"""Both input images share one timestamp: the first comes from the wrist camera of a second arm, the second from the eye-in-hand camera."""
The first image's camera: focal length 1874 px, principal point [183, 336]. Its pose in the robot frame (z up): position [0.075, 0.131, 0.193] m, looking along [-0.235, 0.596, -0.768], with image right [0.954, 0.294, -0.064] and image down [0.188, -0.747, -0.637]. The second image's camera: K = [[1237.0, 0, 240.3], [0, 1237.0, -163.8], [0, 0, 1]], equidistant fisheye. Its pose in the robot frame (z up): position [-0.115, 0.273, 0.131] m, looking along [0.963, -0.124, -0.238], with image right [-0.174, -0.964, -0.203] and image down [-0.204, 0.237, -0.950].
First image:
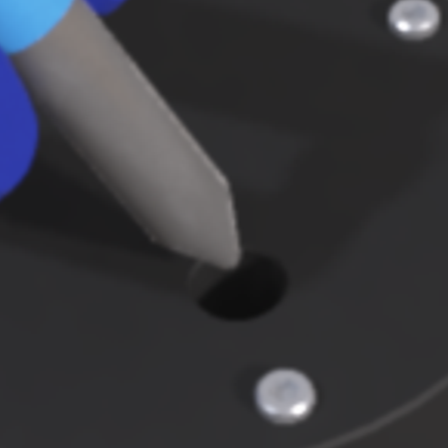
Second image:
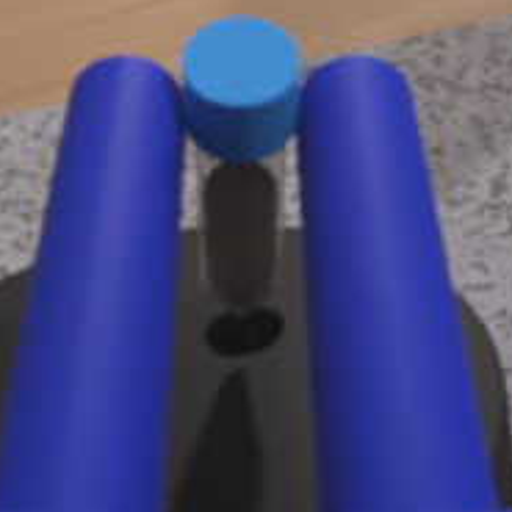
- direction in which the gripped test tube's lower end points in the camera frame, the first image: [0.50, 0.57, 0.65]
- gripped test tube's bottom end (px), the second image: [240, 308]
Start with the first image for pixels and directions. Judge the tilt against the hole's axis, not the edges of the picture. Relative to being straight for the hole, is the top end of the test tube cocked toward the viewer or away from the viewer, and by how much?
Away from the viewer, 2°
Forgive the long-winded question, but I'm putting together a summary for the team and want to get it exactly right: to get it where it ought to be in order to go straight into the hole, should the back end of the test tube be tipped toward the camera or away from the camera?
Toward
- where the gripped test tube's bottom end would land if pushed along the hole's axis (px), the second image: [246, 332]
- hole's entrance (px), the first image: [237, 282]
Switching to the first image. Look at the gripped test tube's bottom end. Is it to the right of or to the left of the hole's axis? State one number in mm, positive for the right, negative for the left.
-0.8
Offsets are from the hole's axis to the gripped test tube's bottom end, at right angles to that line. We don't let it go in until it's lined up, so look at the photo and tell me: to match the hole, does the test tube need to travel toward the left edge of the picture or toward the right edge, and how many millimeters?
Toward the right edge, 0.8 mm
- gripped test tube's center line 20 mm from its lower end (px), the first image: [140, 150]
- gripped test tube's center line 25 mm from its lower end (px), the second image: [240, 207]
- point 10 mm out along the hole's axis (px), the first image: [234, 224]
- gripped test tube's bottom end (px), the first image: [229, 259]
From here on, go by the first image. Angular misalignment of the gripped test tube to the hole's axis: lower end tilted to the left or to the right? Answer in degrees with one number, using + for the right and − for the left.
+27
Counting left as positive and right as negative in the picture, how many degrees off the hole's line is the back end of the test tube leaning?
27°
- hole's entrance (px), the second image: [243, 330]
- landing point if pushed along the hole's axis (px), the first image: [231, 284]
